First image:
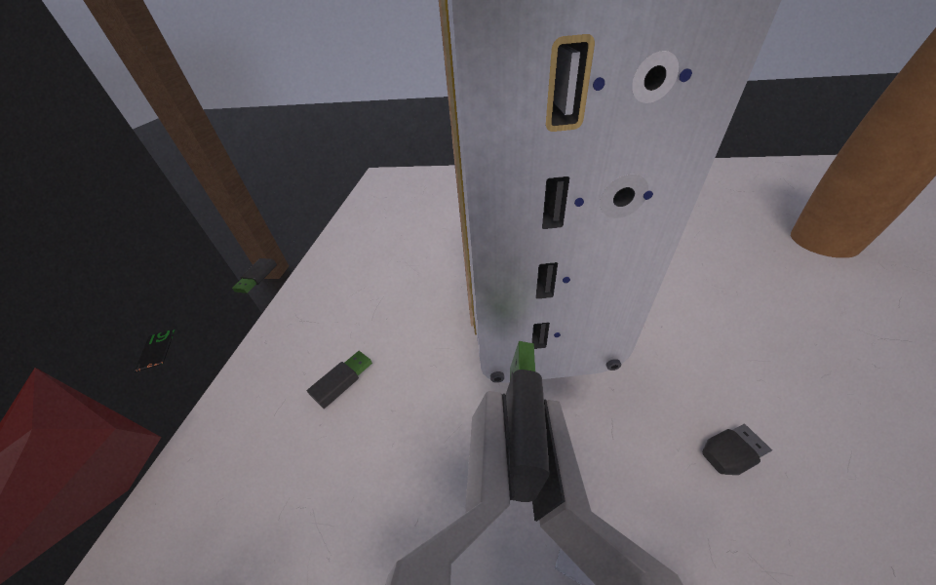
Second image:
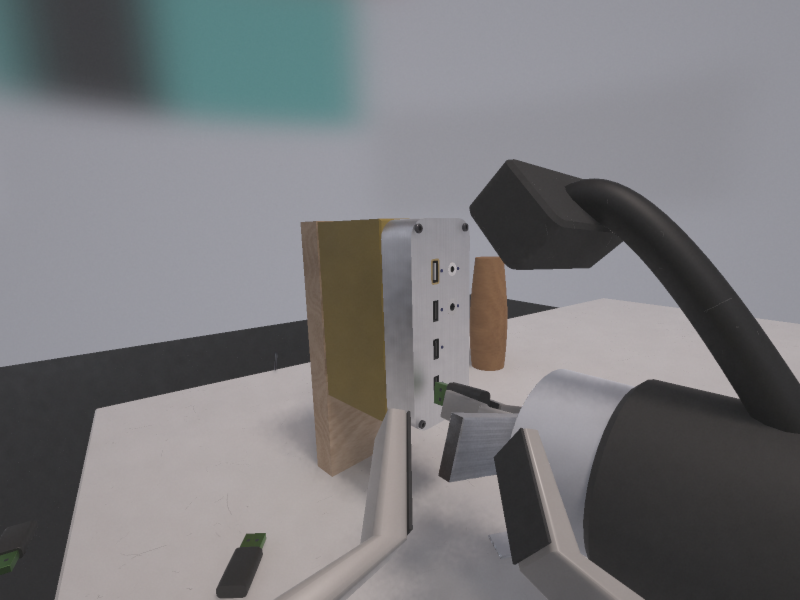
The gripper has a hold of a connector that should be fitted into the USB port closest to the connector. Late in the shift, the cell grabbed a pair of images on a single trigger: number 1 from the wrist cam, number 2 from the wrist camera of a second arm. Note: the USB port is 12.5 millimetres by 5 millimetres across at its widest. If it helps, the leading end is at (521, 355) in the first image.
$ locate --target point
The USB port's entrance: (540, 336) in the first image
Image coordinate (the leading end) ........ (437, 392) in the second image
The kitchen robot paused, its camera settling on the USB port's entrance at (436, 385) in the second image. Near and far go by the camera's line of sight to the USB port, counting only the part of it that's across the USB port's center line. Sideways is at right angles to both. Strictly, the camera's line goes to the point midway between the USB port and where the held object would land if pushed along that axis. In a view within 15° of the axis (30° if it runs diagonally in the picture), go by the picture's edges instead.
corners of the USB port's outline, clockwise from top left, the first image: (533, 323), (549, 322), (546, 347), (531, 349)
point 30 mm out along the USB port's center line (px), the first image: (567, 429)
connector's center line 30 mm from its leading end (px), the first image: (523, 452)
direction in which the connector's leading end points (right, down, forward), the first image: [0.11, -0.58, 0.80]
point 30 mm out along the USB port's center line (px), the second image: (478, 400)
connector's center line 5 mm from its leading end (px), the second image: (442, 394)
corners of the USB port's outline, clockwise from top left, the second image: (433, 377), (439, 374), (439, 394), (433, 396)
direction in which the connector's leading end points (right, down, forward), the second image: [-0.55, 0.00, 0.83]
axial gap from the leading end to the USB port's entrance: 6.6 mm
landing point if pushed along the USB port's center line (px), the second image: (428, 389)
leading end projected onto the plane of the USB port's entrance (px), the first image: (517, 338)
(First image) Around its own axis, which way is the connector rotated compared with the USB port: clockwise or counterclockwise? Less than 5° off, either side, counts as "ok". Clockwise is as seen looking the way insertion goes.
clockwise
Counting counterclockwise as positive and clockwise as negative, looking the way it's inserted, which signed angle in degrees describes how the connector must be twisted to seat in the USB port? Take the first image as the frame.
12°
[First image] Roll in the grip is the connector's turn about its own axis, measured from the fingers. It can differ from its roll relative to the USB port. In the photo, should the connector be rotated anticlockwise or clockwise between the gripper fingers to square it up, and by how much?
It should be rotated 7° clockwise between the fingers.
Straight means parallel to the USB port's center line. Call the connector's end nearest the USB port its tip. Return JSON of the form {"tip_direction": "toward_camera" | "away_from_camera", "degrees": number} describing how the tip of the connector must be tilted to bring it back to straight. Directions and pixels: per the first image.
{"tip_direction": "toward_camera", "degrees": 10}
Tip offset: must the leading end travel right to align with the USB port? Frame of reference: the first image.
yes
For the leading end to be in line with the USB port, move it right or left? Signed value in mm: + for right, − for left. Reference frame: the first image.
+6.9
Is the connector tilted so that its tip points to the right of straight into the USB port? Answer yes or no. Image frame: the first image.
yes
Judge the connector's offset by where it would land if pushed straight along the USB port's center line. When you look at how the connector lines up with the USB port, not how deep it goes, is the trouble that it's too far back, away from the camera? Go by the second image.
No
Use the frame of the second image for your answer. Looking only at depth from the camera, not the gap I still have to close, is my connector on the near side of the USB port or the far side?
It's on the near side.
